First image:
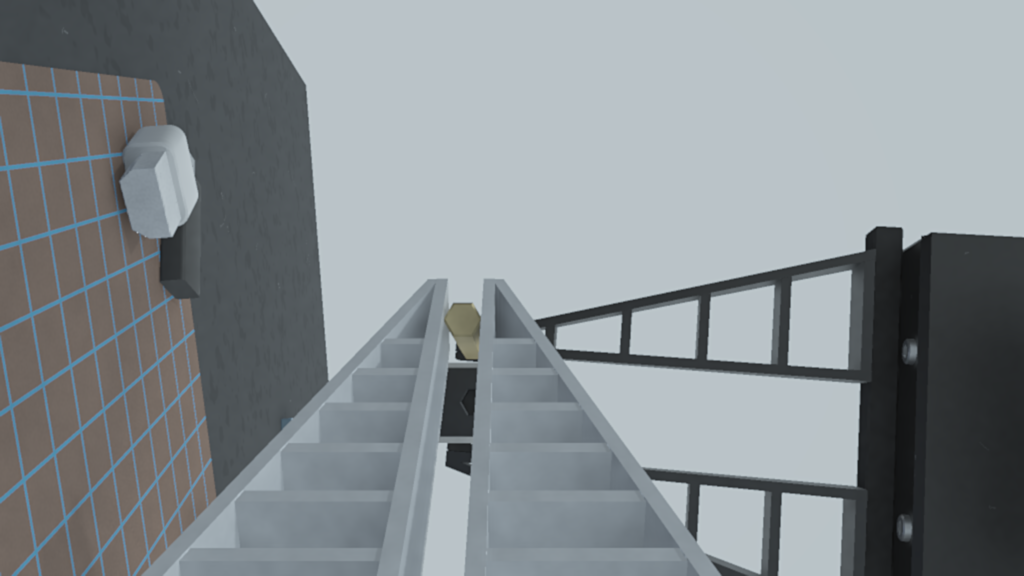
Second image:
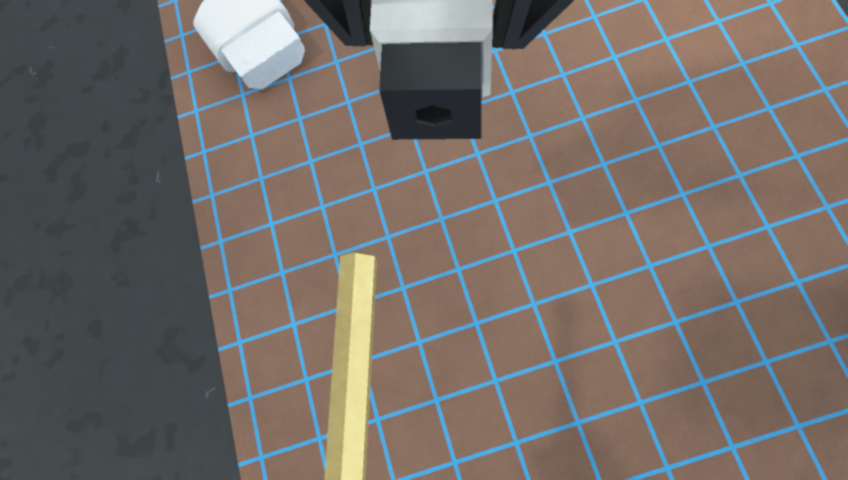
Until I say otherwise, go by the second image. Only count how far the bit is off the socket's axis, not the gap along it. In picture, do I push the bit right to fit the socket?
Yes
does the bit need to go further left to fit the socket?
no
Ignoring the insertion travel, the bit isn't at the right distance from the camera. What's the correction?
Bring it closer to the camera.
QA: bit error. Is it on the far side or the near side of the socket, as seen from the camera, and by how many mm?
Far side, 0.8 mm
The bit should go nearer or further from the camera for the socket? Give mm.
Nearer, 0.8 mm.
